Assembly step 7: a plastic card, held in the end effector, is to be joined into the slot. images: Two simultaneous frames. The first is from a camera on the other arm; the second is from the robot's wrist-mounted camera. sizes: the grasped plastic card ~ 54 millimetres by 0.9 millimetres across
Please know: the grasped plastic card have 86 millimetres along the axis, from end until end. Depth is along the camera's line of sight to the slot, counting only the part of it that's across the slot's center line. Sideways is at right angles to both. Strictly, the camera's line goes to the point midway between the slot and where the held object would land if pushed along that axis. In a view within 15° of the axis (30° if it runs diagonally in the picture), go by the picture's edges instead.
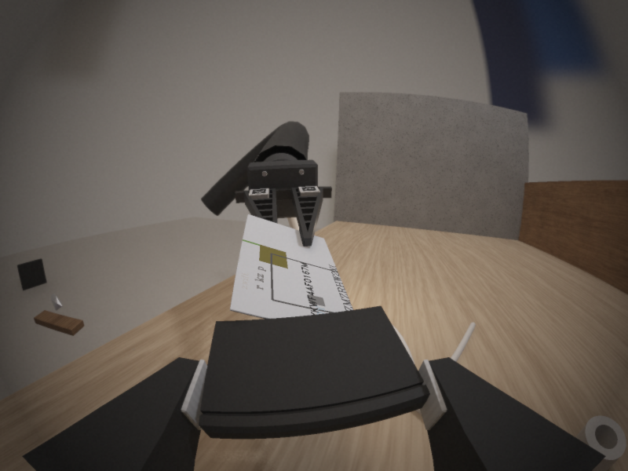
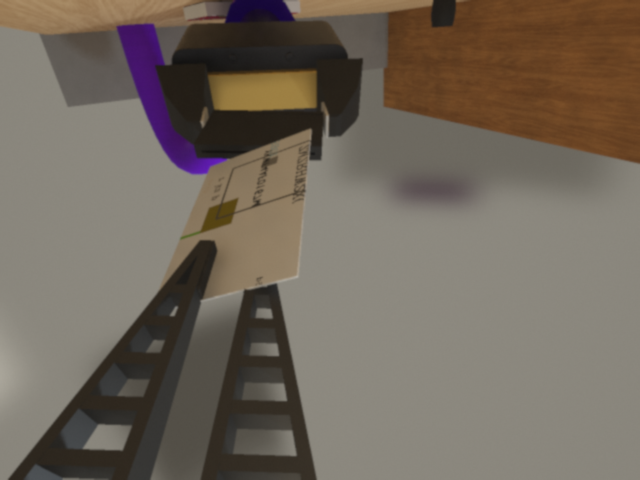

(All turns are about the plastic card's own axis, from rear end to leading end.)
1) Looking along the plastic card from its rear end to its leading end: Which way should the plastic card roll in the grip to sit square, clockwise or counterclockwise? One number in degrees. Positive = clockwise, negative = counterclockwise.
+23
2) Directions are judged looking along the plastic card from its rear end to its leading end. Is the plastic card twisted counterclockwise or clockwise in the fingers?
Counterclockwise
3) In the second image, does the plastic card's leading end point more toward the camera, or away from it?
Away
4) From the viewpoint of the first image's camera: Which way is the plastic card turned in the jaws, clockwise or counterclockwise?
Clockwise
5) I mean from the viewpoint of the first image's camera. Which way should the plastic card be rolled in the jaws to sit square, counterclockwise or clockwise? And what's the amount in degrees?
Counterclockwise, 23 degrees
